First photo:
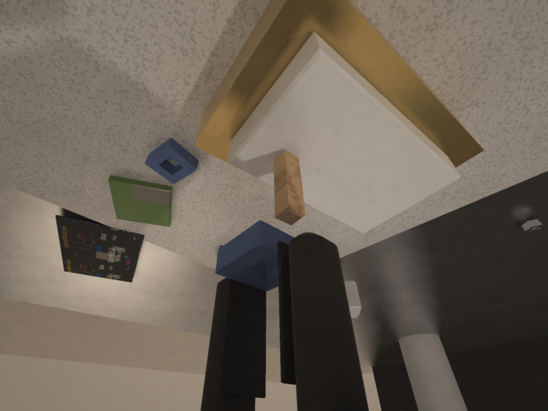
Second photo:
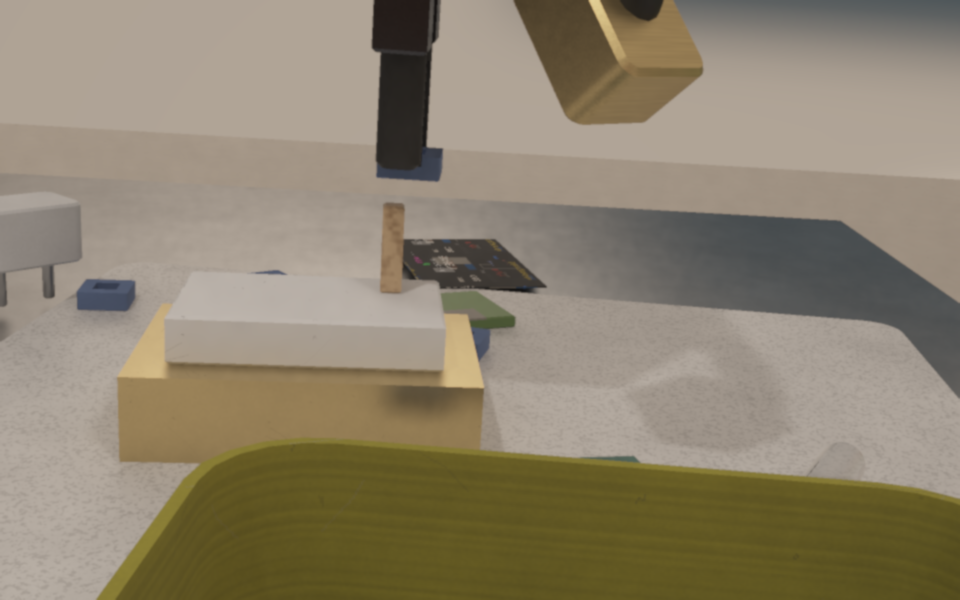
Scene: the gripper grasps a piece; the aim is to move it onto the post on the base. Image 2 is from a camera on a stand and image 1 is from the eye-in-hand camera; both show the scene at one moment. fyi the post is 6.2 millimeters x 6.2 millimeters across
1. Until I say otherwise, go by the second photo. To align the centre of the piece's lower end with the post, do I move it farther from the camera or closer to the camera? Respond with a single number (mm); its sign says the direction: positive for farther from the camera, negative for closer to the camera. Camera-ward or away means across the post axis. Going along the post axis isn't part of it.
-6.7
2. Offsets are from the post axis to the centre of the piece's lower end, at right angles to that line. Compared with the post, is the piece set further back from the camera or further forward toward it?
Further back
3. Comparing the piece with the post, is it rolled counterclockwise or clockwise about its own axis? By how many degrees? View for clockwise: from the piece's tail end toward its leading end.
clockwise, 5°
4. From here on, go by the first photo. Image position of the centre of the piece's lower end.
(264, 247)
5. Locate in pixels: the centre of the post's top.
(290, 218)
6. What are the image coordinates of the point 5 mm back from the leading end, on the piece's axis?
(264, 264)
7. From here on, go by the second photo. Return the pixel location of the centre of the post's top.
(394, 204)
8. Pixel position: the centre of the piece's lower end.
(409, 174)
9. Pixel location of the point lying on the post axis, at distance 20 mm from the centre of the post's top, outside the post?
(396, 135)
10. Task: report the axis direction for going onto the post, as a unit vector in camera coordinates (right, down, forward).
[-0.06, 0.96, 0.28]
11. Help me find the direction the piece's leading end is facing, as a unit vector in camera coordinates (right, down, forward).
[-0.06, 0.96, 0.28]
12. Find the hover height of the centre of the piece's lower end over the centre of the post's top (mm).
7.8 mm
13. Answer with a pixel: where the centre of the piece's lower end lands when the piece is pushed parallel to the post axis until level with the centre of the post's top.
(408, 200)
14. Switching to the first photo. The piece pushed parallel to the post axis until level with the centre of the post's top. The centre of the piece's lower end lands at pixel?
(264, 224)
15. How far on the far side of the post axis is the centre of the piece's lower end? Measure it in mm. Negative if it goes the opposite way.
+2.4
